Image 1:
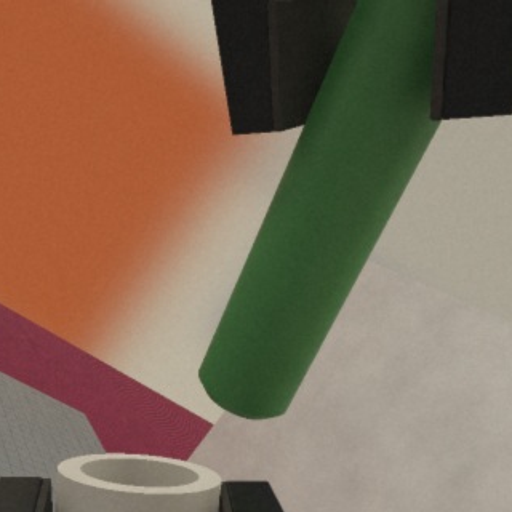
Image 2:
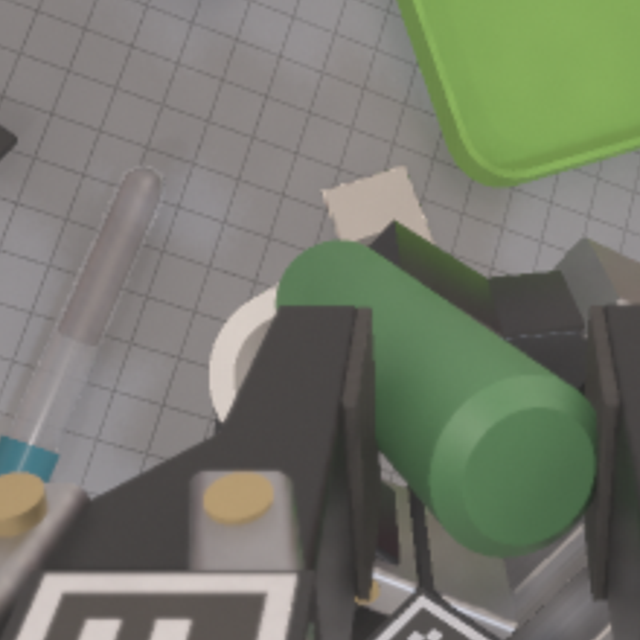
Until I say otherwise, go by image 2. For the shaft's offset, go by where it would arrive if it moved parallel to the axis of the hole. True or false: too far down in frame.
False
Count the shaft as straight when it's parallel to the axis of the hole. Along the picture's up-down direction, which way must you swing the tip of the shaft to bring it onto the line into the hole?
Downward
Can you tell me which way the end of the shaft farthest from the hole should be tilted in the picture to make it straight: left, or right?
Left
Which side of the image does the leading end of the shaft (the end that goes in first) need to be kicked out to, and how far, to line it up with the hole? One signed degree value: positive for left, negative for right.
-26.6°
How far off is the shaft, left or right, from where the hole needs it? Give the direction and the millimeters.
7 mm right
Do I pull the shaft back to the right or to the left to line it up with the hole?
left
